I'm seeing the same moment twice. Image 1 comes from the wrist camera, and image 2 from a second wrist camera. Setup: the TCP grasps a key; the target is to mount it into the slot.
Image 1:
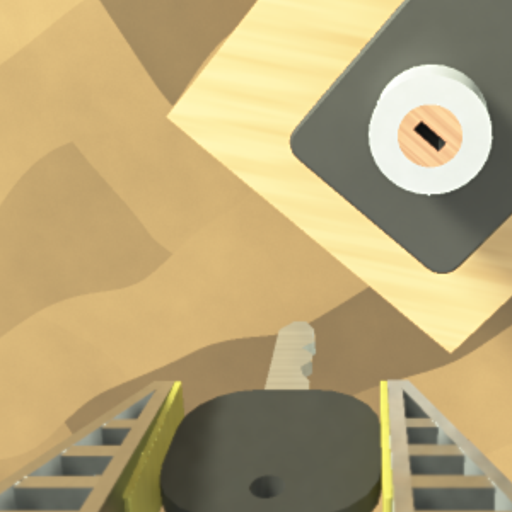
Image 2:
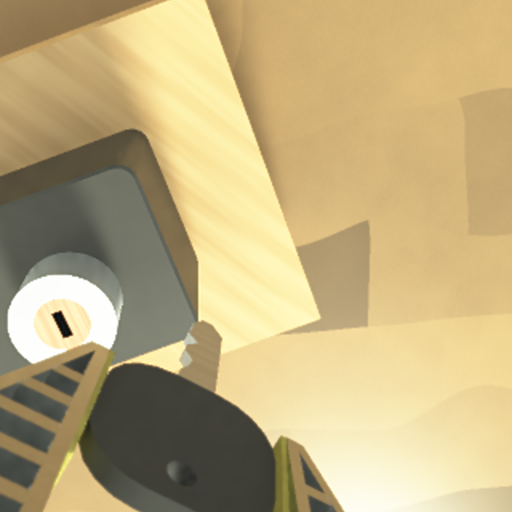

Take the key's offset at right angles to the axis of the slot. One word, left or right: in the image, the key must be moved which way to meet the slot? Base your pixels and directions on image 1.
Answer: right

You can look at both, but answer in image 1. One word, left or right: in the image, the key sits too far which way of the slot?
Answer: left

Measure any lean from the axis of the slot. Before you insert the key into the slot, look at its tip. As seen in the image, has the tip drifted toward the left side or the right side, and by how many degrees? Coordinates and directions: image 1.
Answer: The left side, 5 degrees

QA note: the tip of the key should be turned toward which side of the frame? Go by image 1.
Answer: Right

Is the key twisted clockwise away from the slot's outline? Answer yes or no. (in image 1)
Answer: No

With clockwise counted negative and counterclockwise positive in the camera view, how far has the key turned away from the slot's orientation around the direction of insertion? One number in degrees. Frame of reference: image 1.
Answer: +41°

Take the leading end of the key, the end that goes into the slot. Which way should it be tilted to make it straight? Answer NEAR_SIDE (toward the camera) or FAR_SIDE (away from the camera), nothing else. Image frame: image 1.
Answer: NEAR_SIDE

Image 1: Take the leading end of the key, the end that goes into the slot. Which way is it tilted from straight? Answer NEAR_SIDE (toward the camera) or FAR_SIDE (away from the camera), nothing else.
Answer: FAR_SIDE

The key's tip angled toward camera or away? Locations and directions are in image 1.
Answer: away

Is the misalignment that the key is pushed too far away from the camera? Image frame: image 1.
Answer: Yes

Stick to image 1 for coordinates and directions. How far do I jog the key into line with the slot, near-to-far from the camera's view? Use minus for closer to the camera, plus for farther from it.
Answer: -30.5 mm
